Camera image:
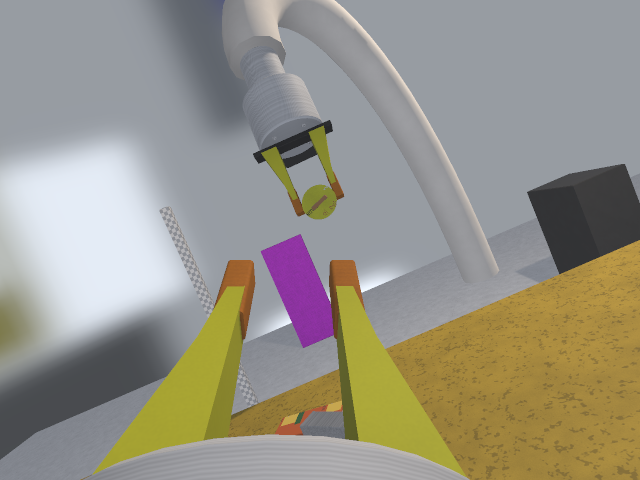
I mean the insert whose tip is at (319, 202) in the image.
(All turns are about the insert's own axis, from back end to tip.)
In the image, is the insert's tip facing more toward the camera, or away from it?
Toward
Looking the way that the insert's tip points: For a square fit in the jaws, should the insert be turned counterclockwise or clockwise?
Counterclockwise
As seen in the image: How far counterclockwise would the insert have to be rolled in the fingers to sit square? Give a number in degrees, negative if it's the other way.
-20.4
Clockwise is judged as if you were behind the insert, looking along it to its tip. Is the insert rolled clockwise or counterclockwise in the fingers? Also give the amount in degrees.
20.4° clockwise
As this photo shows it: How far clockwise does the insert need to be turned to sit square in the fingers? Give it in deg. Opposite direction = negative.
20.4
